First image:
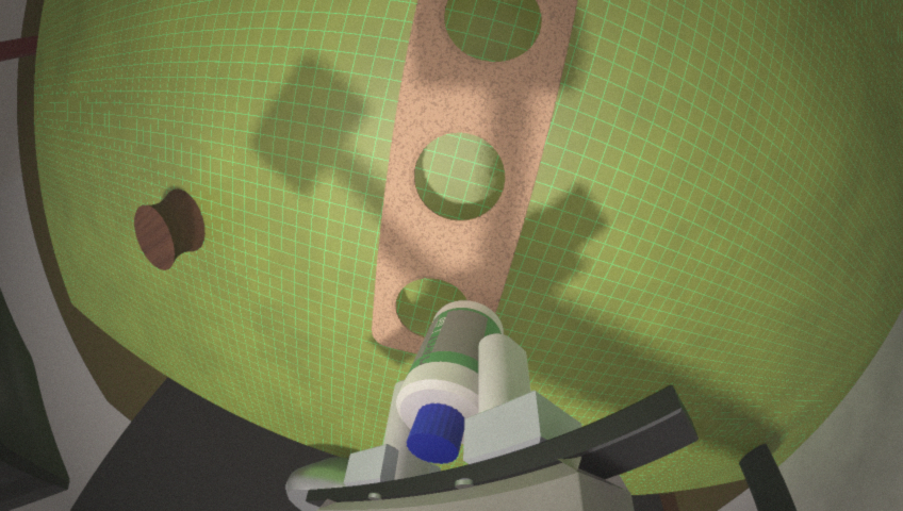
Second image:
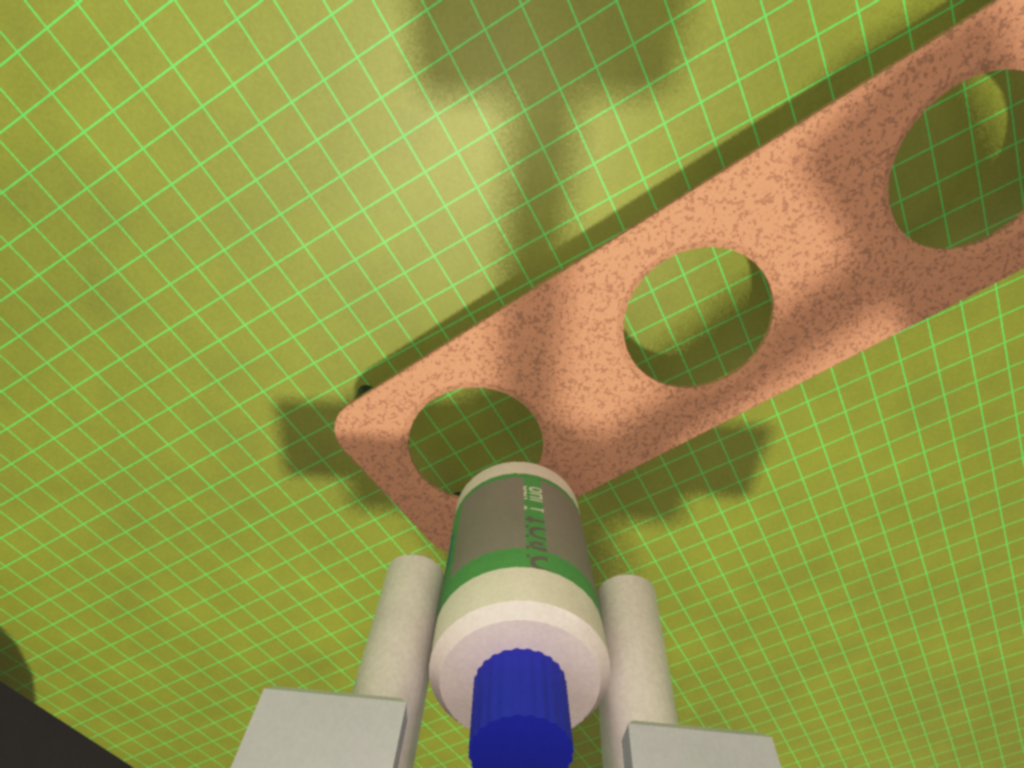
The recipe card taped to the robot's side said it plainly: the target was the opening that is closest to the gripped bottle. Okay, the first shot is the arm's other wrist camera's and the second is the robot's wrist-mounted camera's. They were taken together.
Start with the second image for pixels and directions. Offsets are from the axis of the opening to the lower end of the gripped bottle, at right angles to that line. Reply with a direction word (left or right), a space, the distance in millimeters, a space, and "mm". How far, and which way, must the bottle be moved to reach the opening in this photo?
left 10 mm
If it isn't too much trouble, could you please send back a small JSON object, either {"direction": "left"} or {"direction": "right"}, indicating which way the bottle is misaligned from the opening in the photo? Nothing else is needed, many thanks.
{"direction": "right"}
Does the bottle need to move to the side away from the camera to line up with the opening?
No
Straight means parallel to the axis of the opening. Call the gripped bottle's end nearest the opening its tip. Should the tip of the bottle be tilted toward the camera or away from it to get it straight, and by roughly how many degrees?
Toward the camera, 8°
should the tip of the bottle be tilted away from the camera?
no
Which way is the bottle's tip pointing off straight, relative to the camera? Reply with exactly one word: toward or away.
away
